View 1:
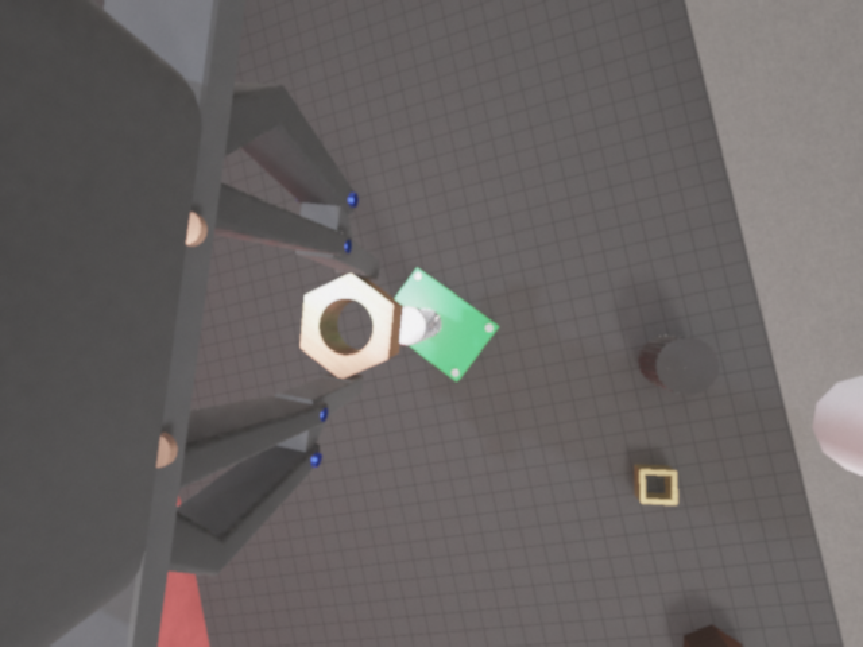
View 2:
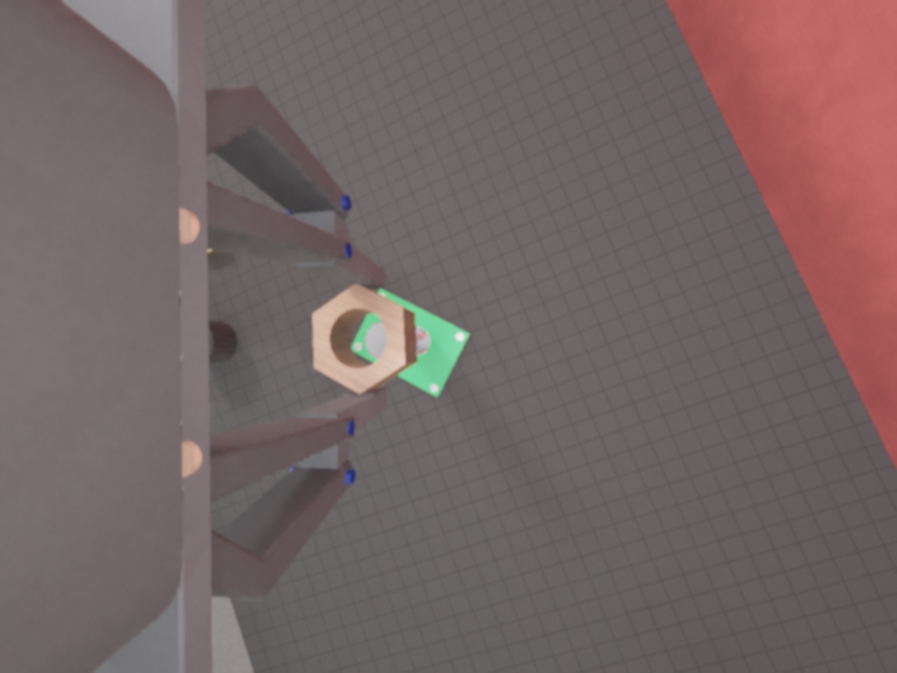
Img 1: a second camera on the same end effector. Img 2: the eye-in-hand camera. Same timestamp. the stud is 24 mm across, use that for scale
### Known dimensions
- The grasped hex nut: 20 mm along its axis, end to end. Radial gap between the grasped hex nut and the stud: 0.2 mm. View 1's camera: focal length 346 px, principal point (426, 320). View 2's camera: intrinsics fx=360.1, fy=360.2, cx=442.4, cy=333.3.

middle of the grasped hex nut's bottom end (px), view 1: (362, 324)
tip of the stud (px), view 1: (407, 325)
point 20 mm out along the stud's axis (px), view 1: (399, 326)
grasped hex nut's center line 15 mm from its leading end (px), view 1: (350, 326)
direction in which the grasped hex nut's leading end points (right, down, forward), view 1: [0.15, -0.03, 0.99]
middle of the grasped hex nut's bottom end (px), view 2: (375, 339)
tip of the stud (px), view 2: (382, 340)
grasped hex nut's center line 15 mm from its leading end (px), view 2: (362, 338)
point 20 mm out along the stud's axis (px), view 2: (370, 340)
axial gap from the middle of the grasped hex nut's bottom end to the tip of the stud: 45 mm
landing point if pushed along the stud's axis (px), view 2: (402, 340)
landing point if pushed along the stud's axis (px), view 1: (387, 323)
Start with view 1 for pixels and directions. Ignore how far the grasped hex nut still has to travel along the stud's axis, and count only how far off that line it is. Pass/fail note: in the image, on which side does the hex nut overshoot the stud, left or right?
Left
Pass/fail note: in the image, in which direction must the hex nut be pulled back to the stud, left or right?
Right
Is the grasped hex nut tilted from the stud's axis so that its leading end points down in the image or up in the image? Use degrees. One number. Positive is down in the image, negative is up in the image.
-1
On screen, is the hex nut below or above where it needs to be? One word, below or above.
above
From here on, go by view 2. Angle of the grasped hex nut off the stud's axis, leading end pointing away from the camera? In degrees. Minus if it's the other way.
0
